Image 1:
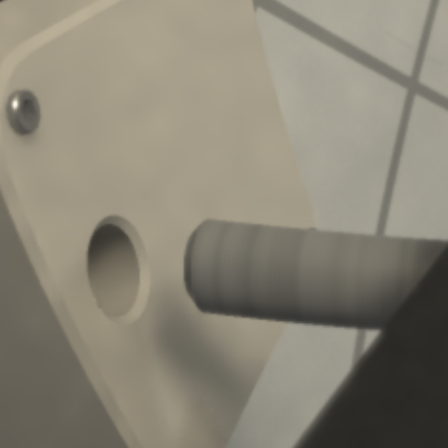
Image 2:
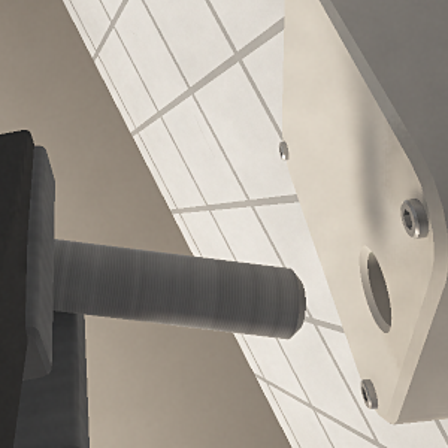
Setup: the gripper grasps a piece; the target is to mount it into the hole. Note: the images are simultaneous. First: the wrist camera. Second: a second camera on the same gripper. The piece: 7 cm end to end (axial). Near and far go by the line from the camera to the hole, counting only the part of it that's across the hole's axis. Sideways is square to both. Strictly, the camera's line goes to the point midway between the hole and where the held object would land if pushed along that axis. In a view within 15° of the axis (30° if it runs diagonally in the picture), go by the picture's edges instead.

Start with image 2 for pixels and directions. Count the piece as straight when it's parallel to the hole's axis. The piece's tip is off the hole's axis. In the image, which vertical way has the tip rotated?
Down
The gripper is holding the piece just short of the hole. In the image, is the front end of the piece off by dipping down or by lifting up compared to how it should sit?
down
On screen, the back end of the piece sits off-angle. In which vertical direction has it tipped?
Up
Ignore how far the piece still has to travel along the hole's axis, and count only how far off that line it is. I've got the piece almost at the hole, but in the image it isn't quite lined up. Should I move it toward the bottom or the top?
top
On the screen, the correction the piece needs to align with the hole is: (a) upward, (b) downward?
(a) upward
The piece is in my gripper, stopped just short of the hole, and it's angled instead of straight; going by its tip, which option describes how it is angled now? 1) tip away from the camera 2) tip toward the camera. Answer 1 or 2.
1
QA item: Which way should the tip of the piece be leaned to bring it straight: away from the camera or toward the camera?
The tip should be leaned 10.3° toward the camera.
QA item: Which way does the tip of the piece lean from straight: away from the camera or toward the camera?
The tip leans 10.3° away from the camera.
